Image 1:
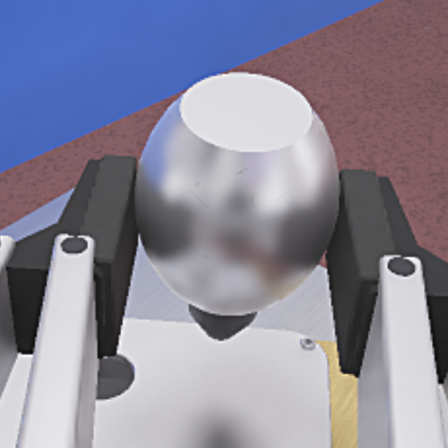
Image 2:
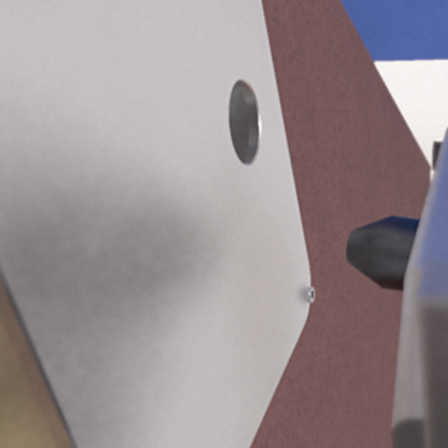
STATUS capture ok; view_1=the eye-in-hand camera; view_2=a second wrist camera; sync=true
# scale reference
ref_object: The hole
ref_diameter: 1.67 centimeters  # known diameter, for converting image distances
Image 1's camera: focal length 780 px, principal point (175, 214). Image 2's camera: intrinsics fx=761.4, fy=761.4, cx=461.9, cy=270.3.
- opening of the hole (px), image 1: (102, 374)
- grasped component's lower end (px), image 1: (219, 327)
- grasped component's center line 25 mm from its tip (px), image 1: (228, 257)
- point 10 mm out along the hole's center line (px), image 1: (99, 346)
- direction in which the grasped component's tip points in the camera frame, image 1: [-0.04, 0.72, 0.69]
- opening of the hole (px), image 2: (245, 122)
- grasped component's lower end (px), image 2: (352, 246)
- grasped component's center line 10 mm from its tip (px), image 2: (395, 252)
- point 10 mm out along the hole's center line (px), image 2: (293, 121)
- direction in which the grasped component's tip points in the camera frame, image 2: [-0.97, -0.14, 0.18]
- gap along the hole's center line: 18 mm
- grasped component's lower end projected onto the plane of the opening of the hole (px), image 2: (275, 246)
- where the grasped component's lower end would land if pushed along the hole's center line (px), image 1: (219, 378)
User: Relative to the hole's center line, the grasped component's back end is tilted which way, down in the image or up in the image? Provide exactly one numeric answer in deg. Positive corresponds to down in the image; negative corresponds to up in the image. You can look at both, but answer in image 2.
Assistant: 8
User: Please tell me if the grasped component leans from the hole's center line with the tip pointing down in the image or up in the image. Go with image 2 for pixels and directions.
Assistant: up
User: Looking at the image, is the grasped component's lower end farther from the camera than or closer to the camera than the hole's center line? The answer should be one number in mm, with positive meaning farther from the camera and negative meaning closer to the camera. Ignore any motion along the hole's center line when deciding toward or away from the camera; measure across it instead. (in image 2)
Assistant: 15
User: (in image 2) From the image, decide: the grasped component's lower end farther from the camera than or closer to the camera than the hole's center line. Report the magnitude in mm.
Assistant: 15 mm farther
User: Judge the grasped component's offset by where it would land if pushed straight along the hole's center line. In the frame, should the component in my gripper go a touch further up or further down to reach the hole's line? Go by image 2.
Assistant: up
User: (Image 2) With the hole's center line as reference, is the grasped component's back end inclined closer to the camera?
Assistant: yes
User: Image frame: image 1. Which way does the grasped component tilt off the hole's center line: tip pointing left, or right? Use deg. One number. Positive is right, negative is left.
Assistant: -3
